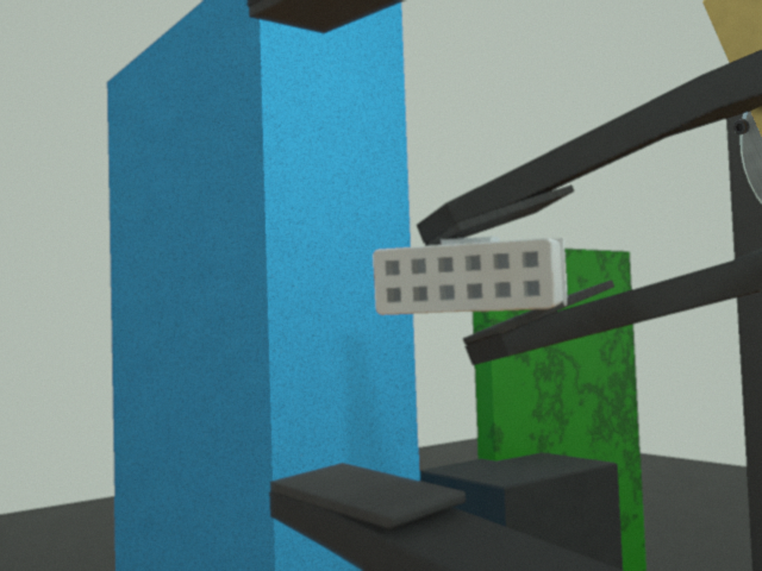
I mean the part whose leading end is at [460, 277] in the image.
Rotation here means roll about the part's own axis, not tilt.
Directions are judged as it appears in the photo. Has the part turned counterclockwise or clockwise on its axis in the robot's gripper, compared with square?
Clockwise
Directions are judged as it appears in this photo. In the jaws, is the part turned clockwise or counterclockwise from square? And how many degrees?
Clockwise, 19°
